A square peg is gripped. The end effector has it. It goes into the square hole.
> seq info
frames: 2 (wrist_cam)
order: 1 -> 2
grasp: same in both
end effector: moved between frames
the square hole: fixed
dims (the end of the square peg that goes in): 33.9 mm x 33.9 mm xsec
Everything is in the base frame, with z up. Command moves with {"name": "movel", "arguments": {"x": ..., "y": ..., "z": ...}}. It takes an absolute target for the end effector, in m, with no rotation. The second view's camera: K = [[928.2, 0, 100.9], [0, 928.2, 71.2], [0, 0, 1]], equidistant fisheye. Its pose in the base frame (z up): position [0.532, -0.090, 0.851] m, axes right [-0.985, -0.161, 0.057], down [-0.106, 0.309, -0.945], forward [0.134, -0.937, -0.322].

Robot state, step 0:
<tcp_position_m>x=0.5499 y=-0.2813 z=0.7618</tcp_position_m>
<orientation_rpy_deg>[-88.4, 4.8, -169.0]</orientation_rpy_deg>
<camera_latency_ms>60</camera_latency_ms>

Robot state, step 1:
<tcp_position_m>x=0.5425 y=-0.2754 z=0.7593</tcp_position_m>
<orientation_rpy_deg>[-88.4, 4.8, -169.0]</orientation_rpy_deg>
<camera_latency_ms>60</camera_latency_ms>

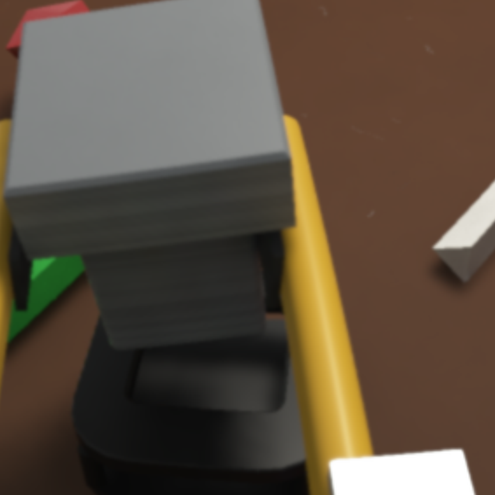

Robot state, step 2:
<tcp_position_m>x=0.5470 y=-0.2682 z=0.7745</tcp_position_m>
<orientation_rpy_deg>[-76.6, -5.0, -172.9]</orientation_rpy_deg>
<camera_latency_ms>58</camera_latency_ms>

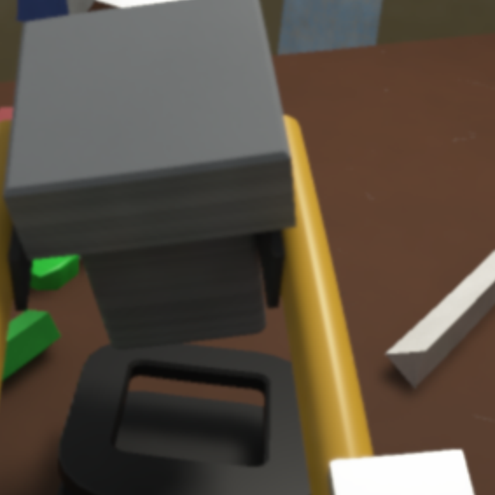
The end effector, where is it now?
x=0.5470 y=-0.2682 z=0.7745
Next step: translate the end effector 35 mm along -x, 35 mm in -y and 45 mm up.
{"name": "movel", "arguments": {"x": 0.5120, "y": -0.3032, "z": 0.8195}}
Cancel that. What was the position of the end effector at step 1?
x=0.5425 y=-0.2754 z=0.7593
